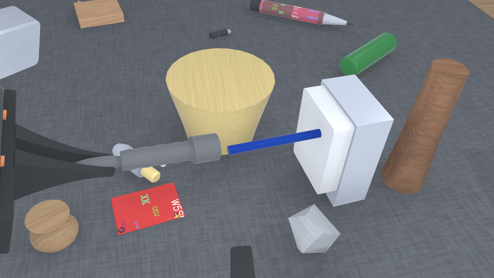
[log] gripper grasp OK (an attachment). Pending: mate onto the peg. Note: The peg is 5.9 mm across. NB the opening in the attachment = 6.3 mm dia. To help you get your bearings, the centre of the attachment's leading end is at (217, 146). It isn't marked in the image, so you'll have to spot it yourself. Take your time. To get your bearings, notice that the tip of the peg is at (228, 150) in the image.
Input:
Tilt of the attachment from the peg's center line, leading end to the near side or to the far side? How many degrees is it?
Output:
6 degrees to the far side
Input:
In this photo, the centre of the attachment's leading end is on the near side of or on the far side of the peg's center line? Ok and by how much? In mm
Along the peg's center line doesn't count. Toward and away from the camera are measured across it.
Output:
Hard to tell from this view: somewhere between 10.0 mm to the near side and 3.0 mm to the far side. I'd look again from closer, or from another side.
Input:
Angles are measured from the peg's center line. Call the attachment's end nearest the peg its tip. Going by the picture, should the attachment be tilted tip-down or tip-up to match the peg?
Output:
tip-up
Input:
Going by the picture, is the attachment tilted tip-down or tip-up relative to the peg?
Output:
tip-down
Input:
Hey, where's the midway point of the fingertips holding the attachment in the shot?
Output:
(113, 165)
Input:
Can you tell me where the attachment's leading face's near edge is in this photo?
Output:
(220, 145)
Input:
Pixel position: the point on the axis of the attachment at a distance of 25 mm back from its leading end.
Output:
(176, 152)
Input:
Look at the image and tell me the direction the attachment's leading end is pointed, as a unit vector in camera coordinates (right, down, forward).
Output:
[0.93, -0.14, 0.35]
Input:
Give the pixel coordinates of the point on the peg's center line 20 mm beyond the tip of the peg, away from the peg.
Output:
(197, 156)
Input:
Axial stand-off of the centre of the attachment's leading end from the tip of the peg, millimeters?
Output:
7.9 mm
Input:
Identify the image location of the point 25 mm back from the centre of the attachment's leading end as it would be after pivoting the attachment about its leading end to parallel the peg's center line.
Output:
(176, 153)
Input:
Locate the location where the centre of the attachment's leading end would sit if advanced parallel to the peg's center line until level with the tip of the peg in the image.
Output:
(229, 144)
